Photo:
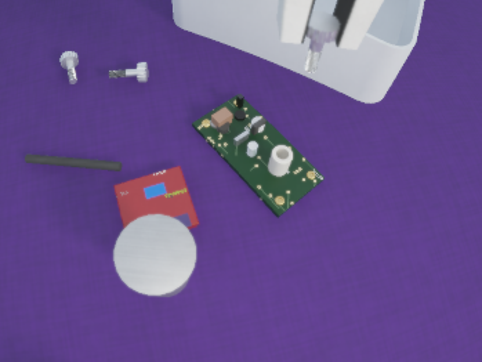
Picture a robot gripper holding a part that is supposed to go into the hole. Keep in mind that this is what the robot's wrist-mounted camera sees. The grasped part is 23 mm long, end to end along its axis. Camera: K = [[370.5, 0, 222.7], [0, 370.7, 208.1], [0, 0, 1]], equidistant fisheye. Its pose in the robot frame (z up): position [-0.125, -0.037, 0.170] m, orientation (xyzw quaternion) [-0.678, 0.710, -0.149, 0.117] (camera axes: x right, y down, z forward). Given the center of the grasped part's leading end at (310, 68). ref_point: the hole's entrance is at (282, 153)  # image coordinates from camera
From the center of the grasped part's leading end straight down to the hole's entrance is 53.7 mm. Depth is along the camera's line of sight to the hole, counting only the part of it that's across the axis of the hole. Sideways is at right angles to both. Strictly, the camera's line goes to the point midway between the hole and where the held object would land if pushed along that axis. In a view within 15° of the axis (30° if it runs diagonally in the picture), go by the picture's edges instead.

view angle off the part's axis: 47°
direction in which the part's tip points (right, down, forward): [-0.01, 0.40, 0.92]
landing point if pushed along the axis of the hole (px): (285, 143)
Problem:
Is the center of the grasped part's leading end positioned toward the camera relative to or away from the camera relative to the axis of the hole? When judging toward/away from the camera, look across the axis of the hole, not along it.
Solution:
away
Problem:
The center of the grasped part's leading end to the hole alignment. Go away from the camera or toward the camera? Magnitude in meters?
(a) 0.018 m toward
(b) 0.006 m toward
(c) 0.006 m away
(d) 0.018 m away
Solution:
b
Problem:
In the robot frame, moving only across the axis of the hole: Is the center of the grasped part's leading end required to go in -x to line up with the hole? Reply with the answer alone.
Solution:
yes
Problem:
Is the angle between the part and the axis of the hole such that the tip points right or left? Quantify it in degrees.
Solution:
right, 2°
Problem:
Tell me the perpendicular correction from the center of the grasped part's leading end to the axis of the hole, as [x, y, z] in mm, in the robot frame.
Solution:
[-6.1, 2.0, 0.0]
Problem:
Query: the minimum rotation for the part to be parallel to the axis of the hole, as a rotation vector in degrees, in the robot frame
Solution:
[2, -2, 0]
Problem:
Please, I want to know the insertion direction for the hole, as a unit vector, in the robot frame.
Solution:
[0.00, 0.00, -1.00]
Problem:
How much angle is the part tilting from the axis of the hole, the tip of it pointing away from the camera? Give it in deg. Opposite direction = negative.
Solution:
-1
